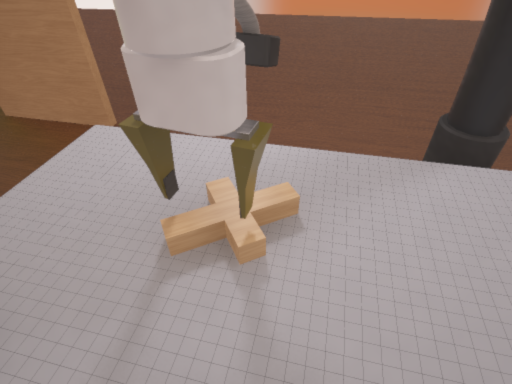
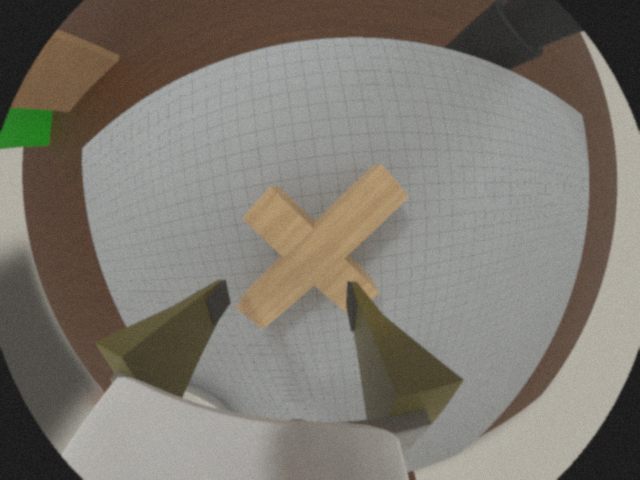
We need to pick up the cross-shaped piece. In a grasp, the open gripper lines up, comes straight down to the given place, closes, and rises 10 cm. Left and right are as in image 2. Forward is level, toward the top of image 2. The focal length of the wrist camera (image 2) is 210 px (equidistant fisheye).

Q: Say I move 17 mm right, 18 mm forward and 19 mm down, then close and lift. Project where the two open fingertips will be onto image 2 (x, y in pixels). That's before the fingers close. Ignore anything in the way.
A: (259, 255) and (370, 254)

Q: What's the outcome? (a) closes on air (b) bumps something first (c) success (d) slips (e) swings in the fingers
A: c

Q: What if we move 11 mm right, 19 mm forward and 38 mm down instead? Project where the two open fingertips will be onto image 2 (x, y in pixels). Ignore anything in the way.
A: (257, 245) and (356, 245)

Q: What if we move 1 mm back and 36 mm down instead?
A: (246, 271) and (340, 271)
